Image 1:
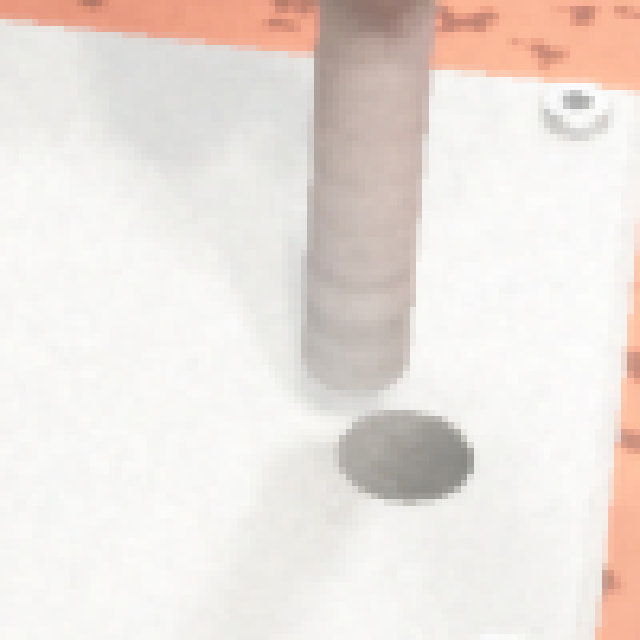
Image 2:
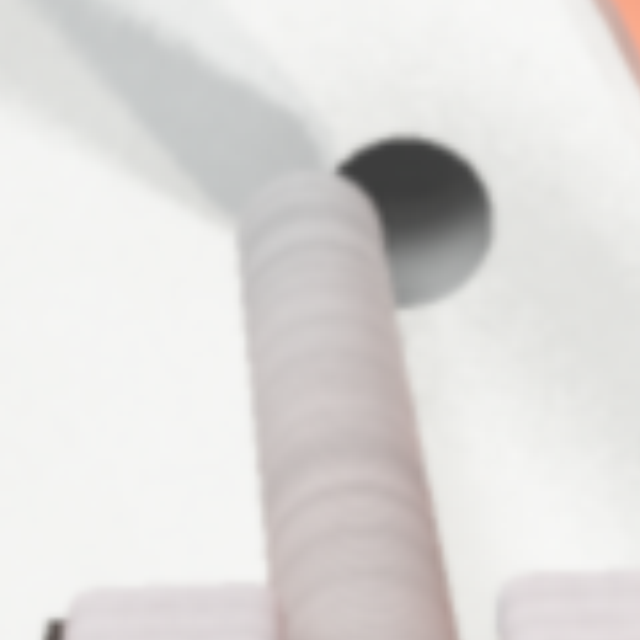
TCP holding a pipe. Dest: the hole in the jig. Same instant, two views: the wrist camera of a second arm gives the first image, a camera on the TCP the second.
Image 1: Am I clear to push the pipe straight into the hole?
Not yet. Tilt the pipe's back end 5.5° to the far side, pivoting on its tip. Move the pipe 3.7 mm right and 3.4 mm to the near side. Then guide it straight in.
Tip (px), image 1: (355, 353)
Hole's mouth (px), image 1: (405, 455)
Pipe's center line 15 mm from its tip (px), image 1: (365, 191)
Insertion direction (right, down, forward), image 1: [0.01, 0.83, 0.56]
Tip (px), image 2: (308, 239)
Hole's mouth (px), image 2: (405, 223)
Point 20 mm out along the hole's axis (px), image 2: (412, 346)
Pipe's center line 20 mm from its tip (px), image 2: (331, 401)
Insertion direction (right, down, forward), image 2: [-0.02, -0.42, 0.91]
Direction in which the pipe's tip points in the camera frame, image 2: [-0.08, -0.49, 0.87]
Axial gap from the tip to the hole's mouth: 5.6 mm
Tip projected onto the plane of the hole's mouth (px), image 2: (309, 207)
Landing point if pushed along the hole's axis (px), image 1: (352, 416)
